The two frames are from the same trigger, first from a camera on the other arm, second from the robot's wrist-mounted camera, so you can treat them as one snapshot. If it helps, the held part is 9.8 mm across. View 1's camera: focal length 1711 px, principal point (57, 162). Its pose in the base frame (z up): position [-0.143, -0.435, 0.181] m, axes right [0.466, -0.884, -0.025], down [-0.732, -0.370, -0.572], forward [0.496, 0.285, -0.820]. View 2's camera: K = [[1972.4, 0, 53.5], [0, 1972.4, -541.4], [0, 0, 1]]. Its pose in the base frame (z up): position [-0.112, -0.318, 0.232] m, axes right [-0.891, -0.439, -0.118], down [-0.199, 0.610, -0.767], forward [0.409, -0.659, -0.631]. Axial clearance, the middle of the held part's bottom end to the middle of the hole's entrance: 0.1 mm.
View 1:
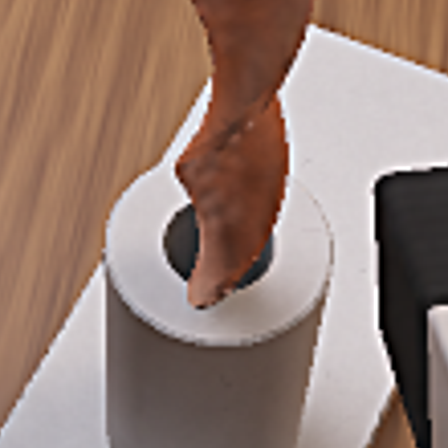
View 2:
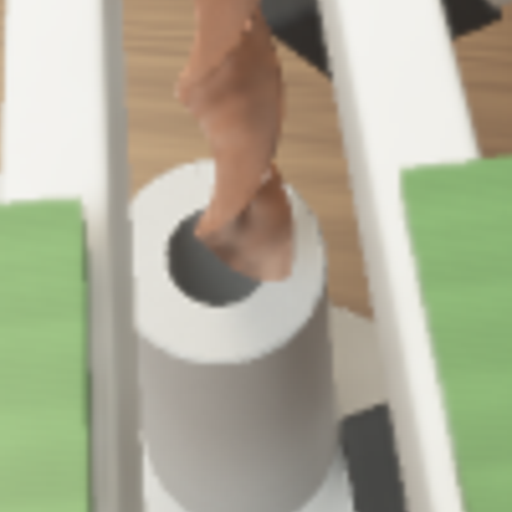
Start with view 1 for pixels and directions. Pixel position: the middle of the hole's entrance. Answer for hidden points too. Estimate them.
(219, 243)

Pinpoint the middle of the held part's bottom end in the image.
(220, 269)

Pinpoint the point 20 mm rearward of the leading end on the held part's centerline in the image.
(233, 144)

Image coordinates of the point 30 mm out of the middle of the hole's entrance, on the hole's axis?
(239, 42)

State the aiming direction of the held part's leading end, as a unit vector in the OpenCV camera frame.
[0.03, 0.57, 0.82]

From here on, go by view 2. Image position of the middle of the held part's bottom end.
(247, 252)

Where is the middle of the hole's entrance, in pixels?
(217, 255)

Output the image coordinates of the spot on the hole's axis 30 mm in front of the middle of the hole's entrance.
(195, 84)

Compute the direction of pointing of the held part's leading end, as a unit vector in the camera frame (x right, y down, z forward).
[0.12, 0.77, 0.63]

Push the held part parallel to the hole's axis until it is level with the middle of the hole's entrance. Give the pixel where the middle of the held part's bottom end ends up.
(247, 253)

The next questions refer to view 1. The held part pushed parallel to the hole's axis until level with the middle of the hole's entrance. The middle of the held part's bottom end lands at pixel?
(220, 270)

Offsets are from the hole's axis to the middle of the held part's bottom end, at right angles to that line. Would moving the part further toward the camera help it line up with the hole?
No

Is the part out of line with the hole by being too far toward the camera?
Yes

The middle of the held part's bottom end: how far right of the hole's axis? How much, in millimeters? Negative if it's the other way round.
0.4
